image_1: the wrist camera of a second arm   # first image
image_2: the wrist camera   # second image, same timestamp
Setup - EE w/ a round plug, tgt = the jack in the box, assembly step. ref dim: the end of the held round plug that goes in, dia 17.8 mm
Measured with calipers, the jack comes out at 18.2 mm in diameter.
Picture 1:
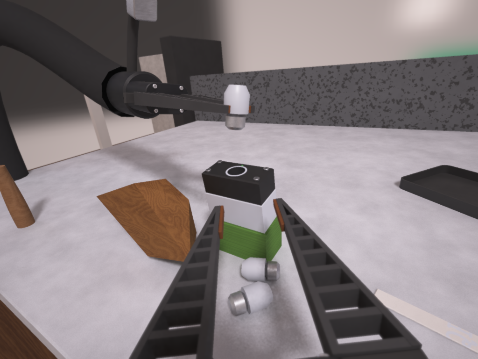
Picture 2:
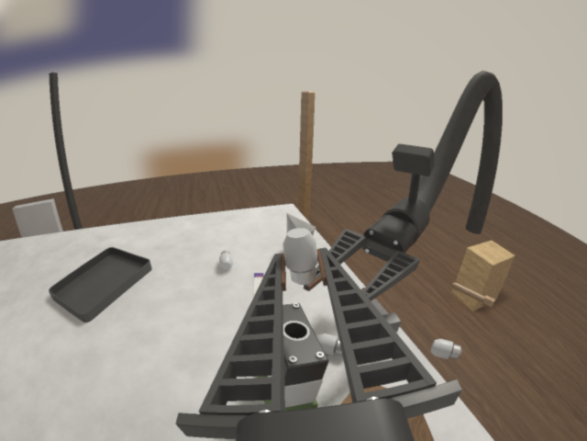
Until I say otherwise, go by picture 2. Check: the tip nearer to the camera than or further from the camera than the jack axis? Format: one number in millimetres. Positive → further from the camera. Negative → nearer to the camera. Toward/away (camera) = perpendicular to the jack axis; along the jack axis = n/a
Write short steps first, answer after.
Picture 2: tip at (303,279), jack at (295,330)
Picture 1: tip at (234,129), jack at (236,170)
Let g be the gap along the axis, d the offset away from picture 2's camera, and s the offset to the right in picture 2
s ≈ -1.6 mm
In picture 2 it looks 36.1 mm out along the axis: 0.72 g + 0.7 d = 36.1
In picture 1 it looks 37.2 mm out along the axis: 0.89 g - 0.4 d - 0.22 s = 37.2
Solving: g = 44.2 mm, d = 6.1 mm
So: 6.1
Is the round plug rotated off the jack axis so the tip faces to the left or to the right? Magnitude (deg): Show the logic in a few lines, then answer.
Tip at (303,279)
30 mm back along its center line: (299,242)
If it were straight, that would be at (311,242)
The difference has a component of 11.5 px to the left
At about 1.53 px/mm, that's 11.5 / 1.53 = 7.5 mm
Its rear end leans asin(7.5 / 30) = 14° that way, so its tip points to the right
So: right, 14°
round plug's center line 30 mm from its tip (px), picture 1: (237,93)
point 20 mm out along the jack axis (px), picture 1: (233,152)
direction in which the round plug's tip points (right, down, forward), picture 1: [-0.07, 0.94, 0.34]
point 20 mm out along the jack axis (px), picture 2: (299,311)
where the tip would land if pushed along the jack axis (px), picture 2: (294,324)
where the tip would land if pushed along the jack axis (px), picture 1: (241,172)
